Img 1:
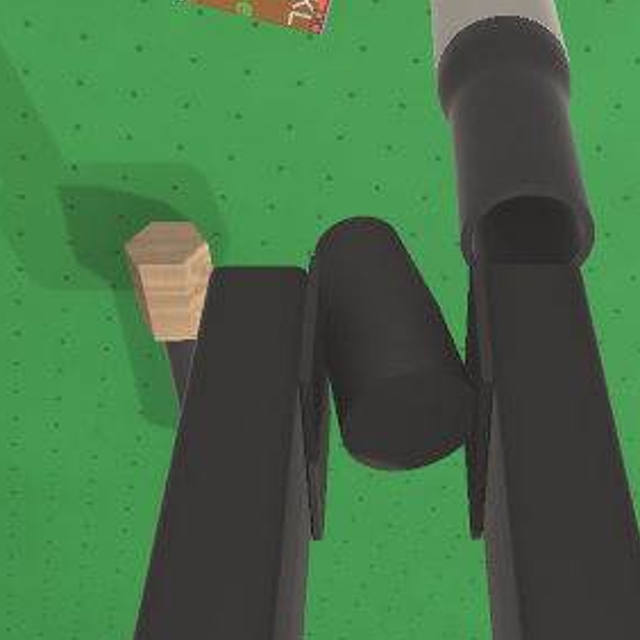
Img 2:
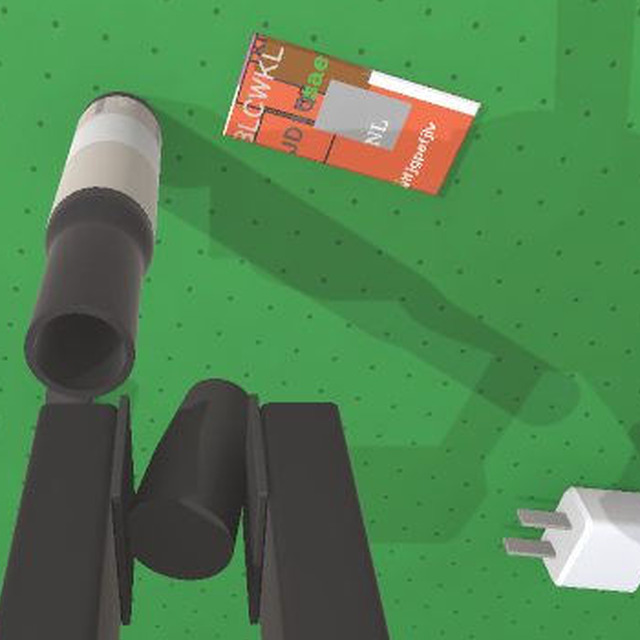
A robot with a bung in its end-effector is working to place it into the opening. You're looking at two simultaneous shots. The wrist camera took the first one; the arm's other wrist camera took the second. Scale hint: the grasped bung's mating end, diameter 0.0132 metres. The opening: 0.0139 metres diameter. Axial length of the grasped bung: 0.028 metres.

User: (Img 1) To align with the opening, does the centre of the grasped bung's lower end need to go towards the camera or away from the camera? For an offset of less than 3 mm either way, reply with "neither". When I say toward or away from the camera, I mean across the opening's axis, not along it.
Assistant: away
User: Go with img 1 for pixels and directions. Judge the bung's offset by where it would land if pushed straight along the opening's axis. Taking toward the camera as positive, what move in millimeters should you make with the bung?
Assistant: -6 mm
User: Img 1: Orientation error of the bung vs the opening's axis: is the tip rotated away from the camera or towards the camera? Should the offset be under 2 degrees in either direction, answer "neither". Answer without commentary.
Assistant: neither
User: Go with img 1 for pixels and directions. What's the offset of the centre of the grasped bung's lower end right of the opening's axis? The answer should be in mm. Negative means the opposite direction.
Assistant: -21
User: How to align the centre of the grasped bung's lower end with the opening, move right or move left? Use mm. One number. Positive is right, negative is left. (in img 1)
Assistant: 21
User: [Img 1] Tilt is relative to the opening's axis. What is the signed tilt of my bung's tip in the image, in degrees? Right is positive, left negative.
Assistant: -12.3°
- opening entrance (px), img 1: (527,239)
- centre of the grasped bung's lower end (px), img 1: (357,251)
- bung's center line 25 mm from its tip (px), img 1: (405,402)
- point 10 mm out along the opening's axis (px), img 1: (535,292)
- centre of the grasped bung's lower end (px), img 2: (219,407)
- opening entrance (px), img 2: (79,353)
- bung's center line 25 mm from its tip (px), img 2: (182,524)
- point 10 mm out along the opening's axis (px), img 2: (72,390)
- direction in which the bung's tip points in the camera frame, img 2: [0.21, -0.60, 0.77]
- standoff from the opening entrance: 8 mm
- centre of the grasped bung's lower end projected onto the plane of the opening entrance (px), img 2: (217,377)
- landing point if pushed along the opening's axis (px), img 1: (359,211)
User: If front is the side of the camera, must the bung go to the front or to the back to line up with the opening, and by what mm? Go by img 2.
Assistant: To the front, 3 mm.
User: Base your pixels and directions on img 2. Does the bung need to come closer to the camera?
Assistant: Yes.
